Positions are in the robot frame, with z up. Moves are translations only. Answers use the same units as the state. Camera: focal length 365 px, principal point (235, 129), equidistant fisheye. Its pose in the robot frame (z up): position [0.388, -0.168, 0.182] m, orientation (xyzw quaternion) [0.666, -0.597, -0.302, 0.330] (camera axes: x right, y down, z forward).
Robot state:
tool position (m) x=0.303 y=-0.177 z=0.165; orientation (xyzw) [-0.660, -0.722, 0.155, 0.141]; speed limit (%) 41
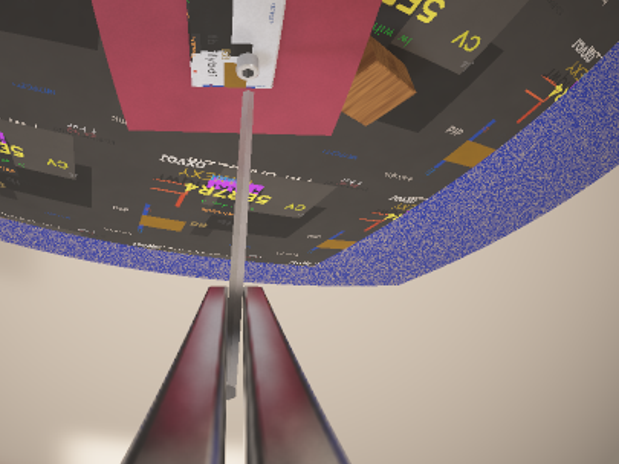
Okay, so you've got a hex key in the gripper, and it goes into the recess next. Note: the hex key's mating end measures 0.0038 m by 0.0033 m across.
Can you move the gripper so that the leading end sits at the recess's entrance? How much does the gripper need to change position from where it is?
x=0.000 y=0.000 z=-0.009

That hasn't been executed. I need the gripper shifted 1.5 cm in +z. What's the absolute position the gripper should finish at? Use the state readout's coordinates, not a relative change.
x=0.303 y=-0.177 z=0.180
